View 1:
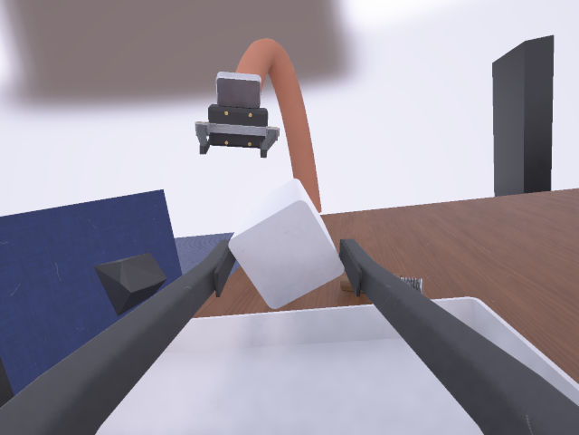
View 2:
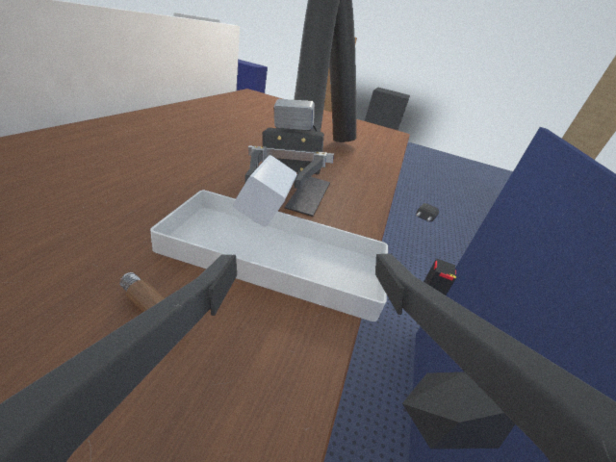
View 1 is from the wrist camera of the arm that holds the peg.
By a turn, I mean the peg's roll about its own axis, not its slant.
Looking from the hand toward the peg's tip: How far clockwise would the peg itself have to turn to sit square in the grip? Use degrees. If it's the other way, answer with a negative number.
+30

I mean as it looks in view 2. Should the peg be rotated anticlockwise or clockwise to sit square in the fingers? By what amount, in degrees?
Anticlockwise, 30°

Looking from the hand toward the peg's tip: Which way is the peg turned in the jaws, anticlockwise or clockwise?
Anticlockwise

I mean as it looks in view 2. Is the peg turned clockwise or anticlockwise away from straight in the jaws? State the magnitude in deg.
Clockwise, 30°

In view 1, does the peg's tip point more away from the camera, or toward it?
Away
